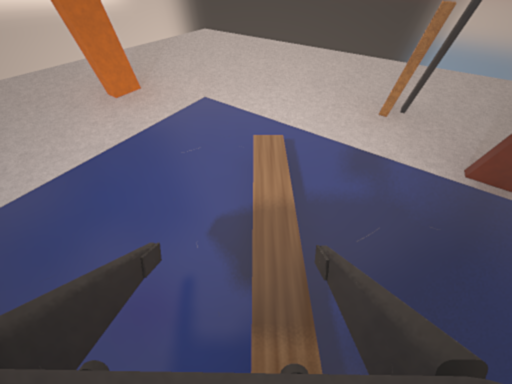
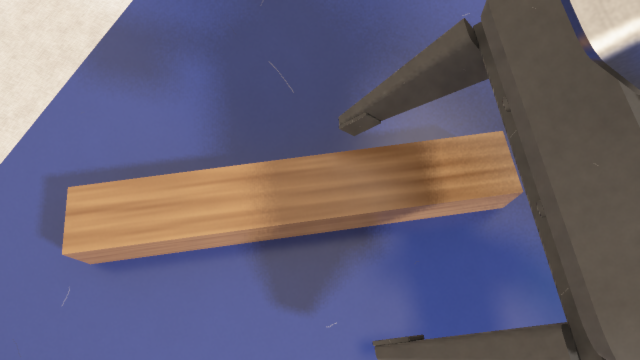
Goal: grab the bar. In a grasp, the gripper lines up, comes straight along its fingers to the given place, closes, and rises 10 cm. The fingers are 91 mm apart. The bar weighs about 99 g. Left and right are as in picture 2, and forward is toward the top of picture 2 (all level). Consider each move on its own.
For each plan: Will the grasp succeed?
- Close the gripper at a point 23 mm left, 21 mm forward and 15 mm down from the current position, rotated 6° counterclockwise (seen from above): Yes
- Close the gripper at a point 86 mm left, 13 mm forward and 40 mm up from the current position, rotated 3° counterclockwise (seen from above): No
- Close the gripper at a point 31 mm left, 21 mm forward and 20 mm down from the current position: Yes
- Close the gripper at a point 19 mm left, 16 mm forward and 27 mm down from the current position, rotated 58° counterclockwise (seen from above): No
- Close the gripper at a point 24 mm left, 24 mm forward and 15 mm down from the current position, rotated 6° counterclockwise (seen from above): Yes
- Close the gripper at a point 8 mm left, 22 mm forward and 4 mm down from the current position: No
